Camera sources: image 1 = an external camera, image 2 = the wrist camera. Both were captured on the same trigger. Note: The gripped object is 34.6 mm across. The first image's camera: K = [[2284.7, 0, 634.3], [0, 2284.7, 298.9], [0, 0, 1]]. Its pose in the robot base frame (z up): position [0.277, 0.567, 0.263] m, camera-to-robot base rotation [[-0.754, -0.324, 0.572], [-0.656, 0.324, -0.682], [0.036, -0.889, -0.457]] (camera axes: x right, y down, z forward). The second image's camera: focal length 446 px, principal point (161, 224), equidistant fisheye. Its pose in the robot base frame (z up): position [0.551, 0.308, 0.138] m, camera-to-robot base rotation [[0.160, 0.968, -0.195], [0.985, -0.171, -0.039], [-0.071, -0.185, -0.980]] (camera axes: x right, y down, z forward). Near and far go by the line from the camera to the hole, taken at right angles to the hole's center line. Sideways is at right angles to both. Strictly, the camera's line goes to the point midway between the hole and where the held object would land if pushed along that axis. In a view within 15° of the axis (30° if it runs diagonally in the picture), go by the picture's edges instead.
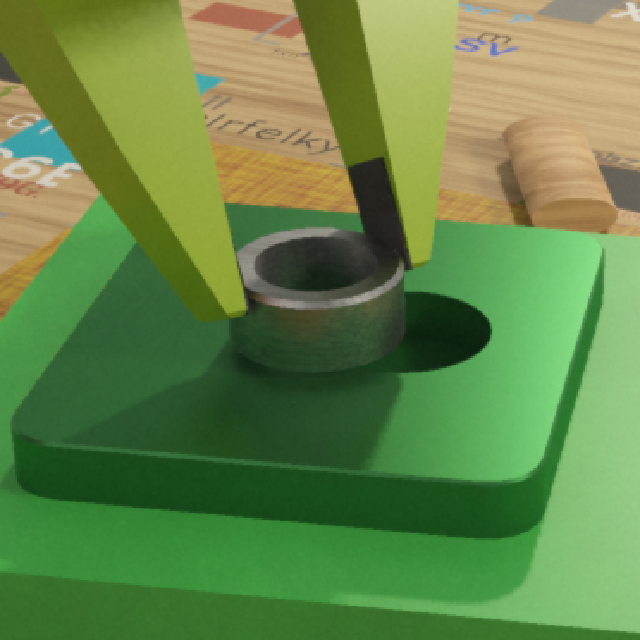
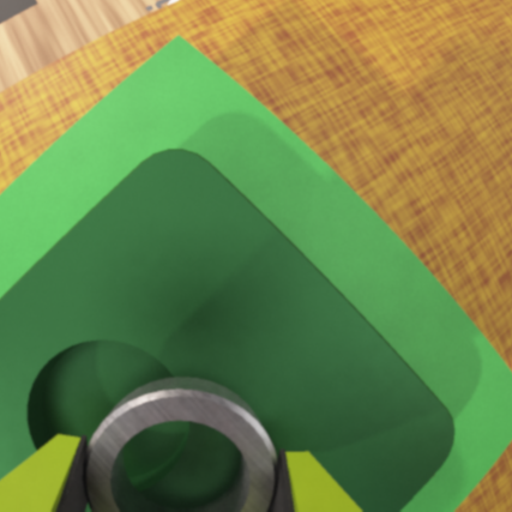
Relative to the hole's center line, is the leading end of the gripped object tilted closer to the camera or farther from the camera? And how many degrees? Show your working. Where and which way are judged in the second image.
If it were straight, the gripped object would be seen about 19° from end-on
It's seen about 19° from end-on
Its rear end leans 19 - 19 = 0°
So: 0 degrees
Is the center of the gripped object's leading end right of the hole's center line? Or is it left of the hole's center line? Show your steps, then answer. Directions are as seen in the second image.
Leading end at (182, 458), hole at (105, 421)
Gap along the axis ≈ 2.2 mm
Pushed straight in, it lands at (182, 454)
Its miss has a component of 84.4 px right
Scale that way ≈ 4.81 px/mm
Offset = 84.4 / 4.81 = 17.5 mm
So: right
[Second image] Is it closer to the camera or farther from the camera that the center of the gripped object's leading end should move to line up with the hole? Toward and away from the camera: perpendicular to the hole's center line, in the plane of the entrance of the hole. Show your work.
The second image: leading end at (182, 458), hole at (105, 421)
The first image: leading end at (317, 329), hole at (405, 330)
Let g be the gap along the axis, d the offset away from the second image's camera, and s the offset to the right in the second image
s ≈ 17.5 mm
In the second image it looks -3.2 mm out along the axis: 0.32 g + 0.91 d - 0.27 s = -3.2
In the first image it looks 0.4 mm out along the axis: 0.88 g + 0.46 d - 0.11 s = 0.4
Solving: g = 2.2 mm, d = 0.9 mm
So: closer
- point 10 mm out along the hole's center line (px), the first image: (404, 286)
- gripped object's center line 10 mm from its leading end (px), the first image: (316, 284)
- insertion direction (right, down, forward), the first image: [-0.04, 0.89, 0.46]
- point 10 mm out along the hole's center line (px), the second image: (94, 433)
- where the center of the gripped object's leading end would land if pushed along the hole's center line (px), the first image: (318, 339)
